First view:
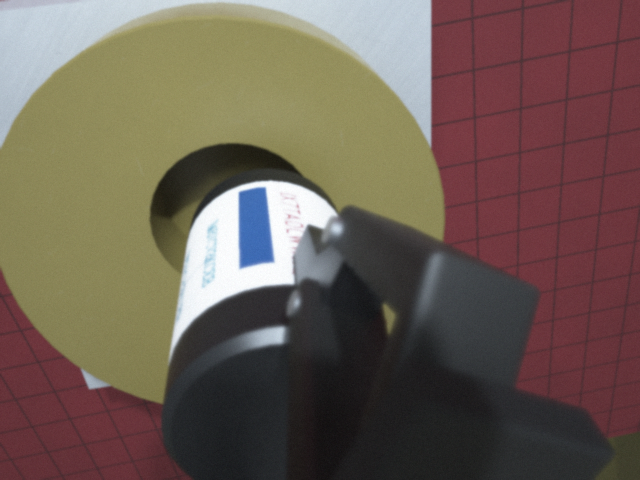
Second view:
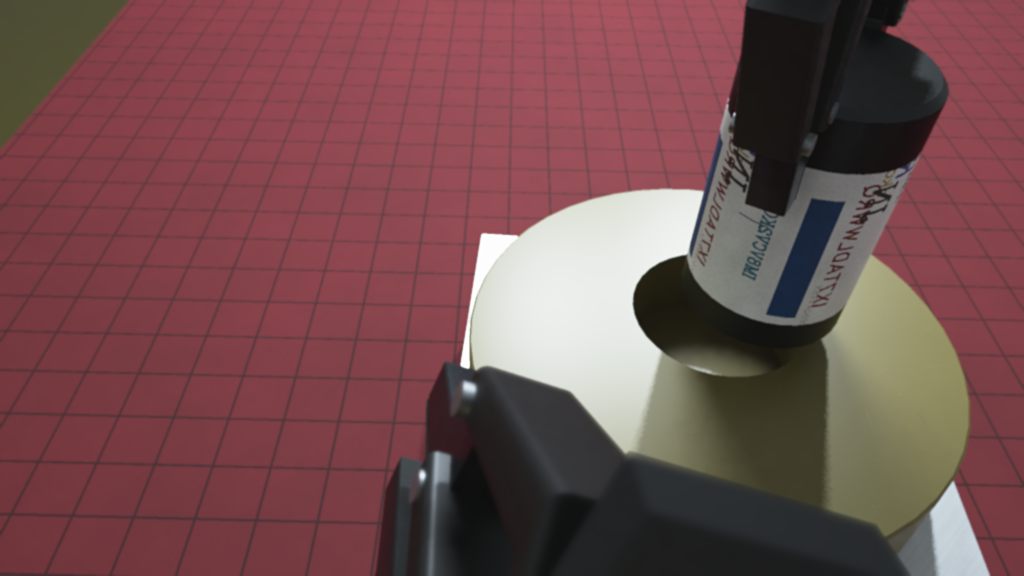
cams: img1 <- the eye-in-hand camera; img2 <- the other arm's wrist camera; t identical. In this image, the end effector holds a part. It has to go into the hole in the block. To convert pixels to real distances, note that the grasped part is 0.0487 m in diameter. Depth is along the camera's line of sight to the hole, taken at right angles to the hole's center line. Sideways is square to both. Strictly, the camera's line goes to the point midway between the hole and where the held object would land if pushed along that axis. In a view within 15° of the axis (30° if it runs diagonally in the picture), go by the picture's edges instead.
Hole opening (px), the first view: [235, 222]
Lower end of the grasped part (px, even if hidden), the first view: [266, 236]
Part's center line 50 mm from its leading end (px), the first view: [276, 335]
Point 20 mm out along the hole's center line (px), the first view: [234, 252]
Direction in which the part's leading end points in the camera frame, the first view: [-0.13, -0.49, 0.86]
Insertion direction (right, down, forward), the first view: [-0.11, -0.48, 0.87]
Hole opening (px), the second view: [718, 310]
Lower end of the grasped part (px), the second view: [757, 294]
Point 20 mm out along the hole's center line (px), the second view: [732, 264]
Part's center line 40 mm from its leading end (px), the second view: [796, 192]
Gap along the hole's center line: 10 mm
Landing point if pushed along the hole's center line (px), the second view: [750, 315]
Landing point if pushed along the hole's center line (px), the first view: [266, 222]

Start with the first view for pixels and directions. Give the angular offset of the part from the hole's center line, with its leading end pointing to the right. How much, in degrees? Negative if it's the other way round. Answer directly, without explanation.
-1

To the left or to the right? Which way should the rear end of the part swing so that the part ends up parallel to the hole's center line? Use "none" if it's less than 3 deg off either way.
none

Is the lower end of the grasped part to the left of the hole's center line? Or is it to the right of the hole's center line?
Right

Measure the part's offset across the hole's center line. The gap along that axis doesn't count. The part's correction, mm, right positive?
-10 mm

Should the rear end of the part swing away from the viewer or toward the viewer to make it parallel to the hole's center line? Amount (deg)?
0 deg

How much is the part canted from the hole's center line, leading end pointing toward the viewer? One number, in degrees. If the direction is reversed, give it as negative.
0
